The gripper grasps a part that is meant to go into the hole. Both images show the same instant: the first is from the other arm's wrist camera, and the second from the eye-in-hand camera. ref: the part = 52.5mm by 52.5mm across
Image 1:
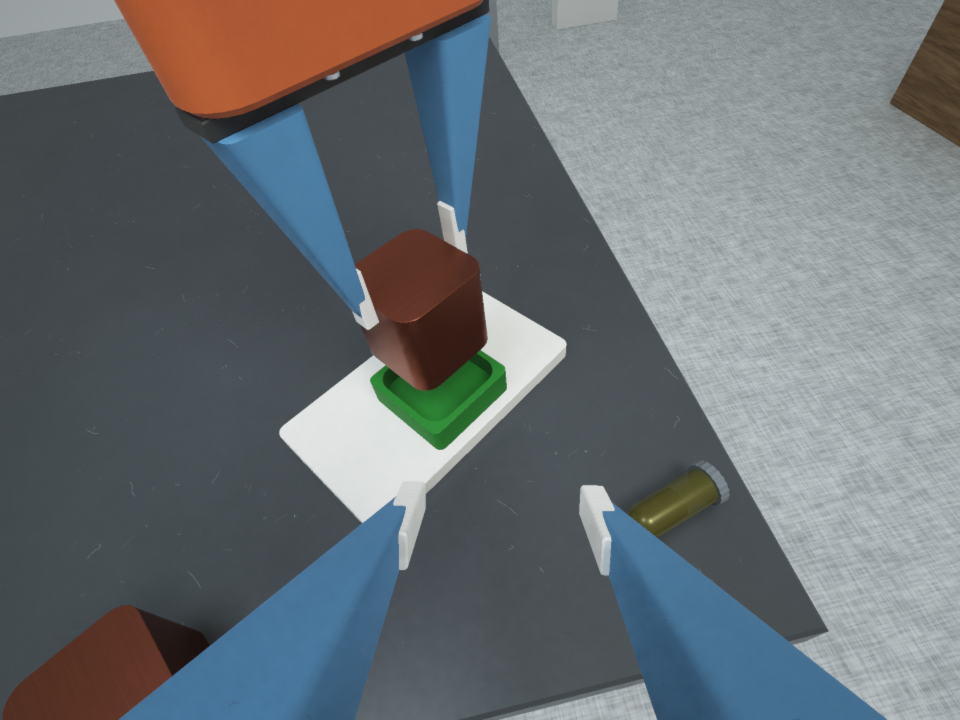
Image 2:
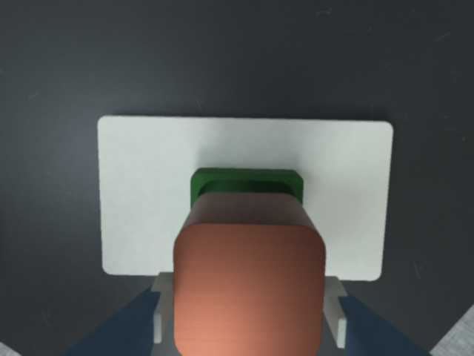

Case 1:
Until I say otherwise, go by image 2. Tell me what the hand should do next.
It's lined up and straight, so push it straight in.
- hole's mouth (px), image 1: [437, 373]
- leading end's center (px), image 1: [429, 342]
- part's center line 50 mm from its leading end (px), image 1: [411, 274]
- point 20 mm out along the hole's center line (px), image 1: [431, 352]
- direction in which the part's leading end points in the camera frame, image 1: [0.08, 0.62, 0.78]
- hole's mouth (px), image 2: [245, 228]
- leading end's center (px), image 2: [246, 246]
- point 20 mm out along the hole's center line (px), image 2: [246, 240]
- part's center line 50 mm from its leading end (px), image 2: [248, 293]
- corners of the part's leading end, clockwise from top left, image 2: [191, 191], [304, 193], [299, 299], [191, 296]
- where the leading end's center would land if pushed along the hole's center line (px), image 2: [245, 228]
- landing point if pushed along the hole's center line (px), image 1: [437, 373]
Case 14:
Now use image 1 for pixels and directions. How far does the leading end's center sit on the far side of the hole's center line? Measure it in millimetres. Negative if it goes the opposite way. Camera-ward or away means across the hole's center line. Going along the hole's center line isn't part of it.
0.0
